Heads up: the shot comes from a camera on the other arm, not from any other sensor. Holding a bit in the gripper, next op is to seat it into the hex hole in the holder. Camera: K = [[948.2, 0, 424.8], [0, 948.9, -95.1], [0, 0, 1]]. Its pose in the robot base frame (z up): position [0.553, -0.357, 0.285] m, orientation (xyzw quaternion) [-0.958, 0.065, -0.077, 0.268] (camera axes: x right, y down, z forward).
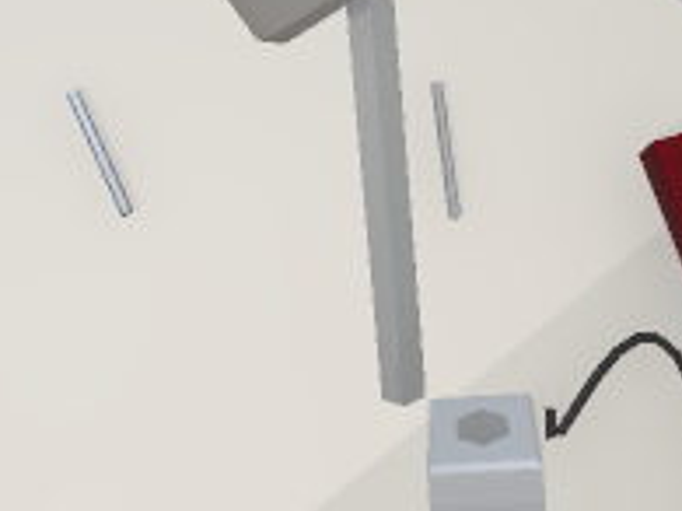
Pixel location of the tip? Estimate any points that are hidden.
(403, 391)
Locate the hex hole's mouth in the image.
(482, 427)
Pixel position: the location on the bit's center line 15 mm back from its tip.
(387, 197)
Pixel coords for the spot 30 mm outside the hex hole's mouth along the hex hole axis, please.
(453, 12)
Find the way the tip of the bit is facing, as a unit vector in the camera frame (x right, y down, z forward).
[0.07, 0.98, 0.18]
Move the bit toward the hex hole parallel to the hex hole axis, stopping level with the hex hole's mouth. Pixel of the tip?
(406, 430)
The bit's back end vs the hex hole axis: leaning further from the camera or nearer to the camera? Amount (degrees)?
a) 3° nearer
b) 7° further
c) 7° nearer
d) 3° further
c
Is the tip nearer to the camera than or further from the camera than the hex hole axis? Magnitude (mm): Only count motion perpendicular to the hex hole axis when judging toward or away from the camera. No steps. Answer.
0 mm
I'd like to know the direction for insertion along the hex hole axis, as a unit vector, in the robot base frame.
[0.00, -0.82, -0.57]
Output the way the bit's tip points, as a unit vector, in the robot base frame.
[0.02, -0.75, -0.66]
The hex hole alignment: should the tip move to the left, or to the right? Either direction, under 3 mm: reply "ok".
right
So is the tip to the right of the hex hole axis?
no
